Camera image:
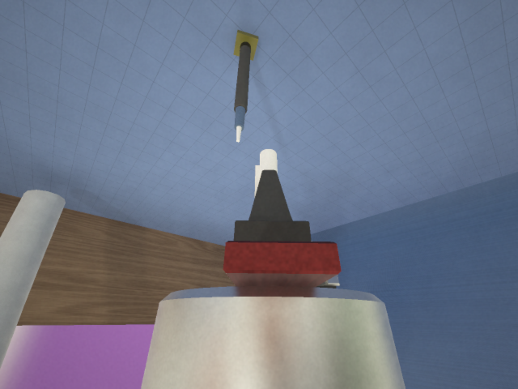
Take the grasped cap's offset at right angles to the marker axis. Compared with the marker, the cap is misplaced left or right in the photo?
Right
